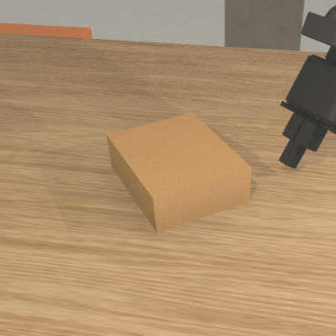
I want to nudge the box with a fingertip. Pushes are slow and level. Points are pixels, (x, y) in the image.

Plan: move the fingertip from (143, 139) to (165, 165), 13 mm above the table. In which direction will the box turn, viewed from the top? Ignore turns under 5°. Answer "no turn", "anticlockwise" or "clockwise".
no turn
